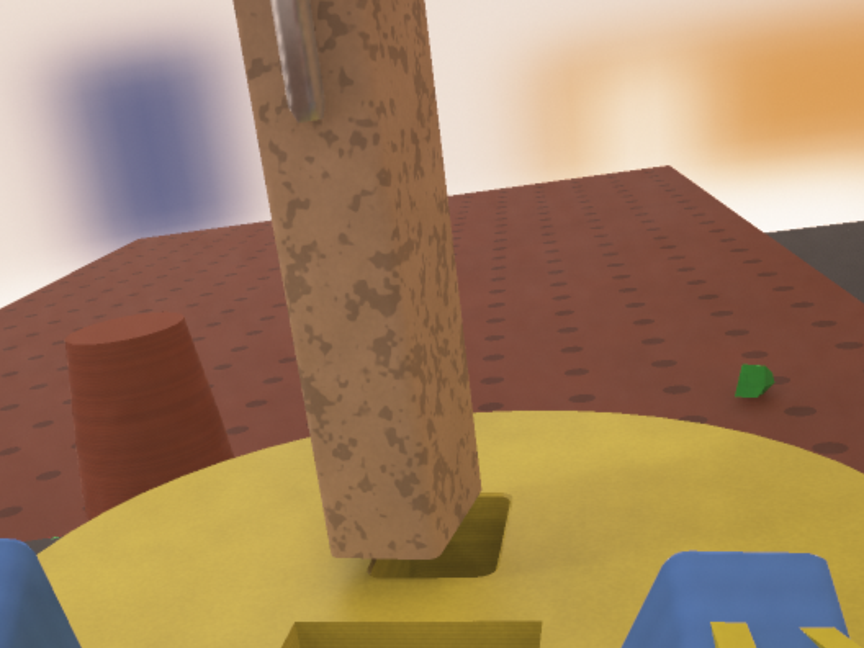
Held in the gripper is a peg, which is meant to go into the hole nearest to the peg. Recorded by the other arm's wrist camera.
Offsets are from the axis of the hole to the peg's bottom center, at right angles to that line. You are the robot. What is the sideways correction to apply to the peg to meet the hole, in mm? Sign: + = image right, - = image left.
+5.0 mm

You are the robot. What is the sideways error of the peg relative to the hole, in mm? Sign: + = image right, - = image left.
-5.0 mm

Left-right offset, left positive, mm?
5.0 mm

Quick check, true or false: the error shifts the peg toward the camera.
True

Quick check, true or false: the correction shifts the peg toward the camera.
False

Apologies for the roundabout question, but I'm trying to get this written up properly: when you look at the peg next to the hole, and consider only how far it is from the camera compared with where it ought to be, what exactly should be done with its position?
Move it farther from the camera

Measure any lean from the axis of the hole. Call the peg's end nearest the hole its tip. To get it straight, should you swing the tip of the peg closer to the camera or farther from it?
farther

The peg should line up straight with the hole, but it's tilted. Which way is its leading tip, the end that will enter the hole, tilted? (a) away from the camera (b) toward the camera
b

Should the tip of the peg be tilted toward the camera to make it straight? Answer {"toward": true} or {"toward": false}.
{"toward": false}

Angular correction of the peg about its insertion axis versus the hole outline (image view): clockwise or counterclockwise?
counterclockwise

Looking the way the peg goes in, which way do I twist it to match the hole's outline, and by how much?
Counterclockwise, 7°

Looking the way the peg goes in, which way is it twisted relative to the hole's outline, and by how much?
Clockwise, 7°
